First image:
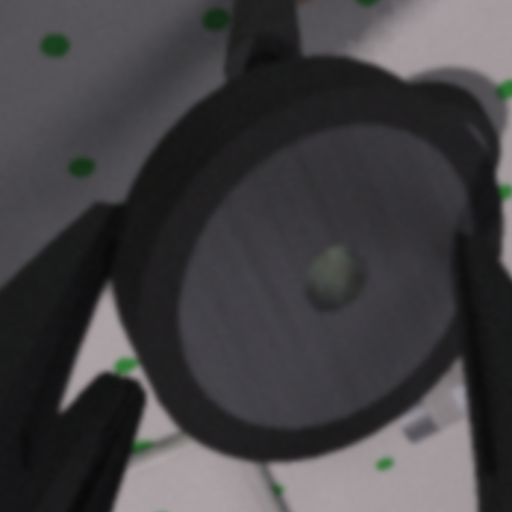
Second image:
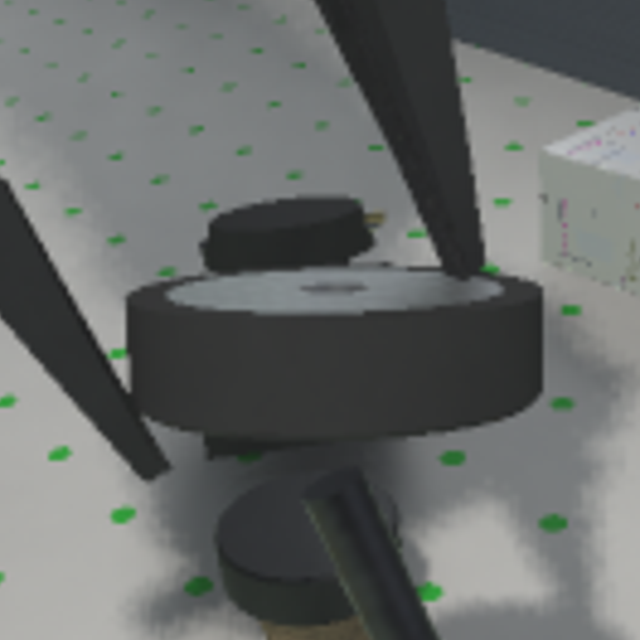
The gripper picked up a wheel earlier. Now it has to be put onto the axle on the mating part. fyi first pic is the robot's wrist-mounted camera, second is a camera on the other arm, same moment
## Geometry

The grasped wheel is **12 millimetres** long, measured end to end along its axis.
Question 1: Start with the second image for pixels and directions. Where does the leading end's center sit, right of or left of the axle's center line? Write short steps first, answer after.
Leading end at (335, 395), axle at (332, 483)
Gap along the axis ≈ 9.7 mm
Pushed straight on, it lands at (370, 471)
Its miss has a component of 39.7 px right
Scale that way ≈ 8.93 px/mm
Offset = 39.7 / 8.93 = 4.4 mm
Final answer: Right
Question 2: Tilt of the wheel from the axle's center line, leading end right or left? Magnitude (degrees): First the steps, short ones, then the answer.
Leading end at (335, 395)
10 mm back along its center line: (334, 304)
If it were straight, that would be at (299, 313)
The difference has a component of 36.1 px right
At about 9.33 px/mm, that's 36.1 / 9.33 = 3.9 mm
Its rear end leans asin(3.9 / 10) = 23° that way, so its leading end points left
Final answer: Left, 23°
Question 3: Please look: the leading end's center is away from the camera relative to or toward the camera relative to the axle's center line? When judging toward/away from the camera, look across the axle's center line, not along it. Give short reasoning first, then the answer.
The second image: leading end at (335, 395), axle at (332, 483)
The first image: leading end at (293, 230), axle at (263, 176)
Let g be the gap along the axis, d the offset away from the second image's camera, and s the offset to the right in the second image
s ≈ 4.4 mm
In the second image it looks 8.6 mm out along the axis: 0.95 g + 0.32 d = 8.6
In the first image it looks 6.4 mm out along the axis: 0.36 g - 0.89 d + 0.27 s = 6.4
Solving: g = 9.7 mm, d = -1.9 mm
Final answer: Toward
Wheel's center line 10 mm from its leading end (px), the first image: (329, 271)
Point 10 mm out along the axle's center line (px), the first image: (263, 207)
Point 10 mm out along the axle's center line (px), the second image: (296, 405)
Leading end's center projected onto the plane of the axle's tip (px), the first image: (292, 198)
